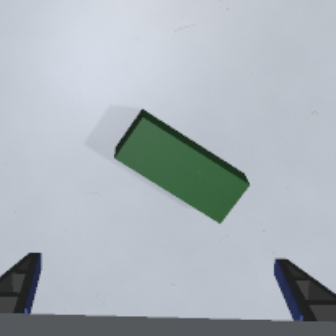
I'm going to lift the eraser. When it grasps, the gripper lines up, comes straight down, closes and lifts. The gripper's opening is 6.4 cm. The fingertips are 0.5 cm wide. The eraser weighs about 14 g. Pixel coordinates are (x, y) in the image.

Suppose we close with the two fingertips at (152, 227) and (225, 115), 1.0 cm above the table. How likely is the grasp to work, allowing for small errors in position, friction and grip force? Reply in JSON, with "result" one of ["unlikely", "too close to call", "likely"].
{"result": "too close to call"}
